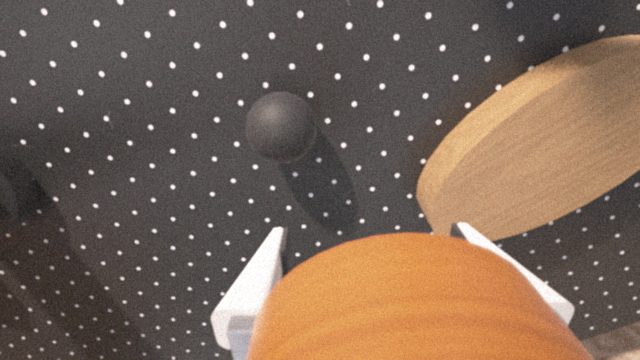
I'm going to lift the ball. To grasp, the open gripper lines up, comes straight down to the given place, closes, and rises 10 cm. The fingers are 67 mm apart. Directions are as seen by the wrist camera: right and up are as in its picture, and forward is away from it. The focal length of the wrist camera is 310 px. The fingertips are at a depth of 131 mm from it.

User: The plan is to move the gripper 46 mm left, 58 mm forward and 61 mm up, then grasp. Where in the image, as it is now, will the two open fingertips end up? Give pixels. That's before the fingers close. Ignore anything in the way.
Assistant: [223, 120] and [333, 117]

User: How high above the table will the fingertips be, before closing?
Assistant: 19 mm

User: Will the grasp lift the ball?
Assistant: Yes.

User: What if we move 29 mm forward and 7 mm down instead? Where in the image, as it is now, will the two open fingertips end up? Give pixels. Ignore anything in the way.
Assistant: [295, 242] and [425, 238]

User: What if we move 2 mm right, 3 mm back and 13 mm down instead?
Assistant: [294, 271] and [457, 267]
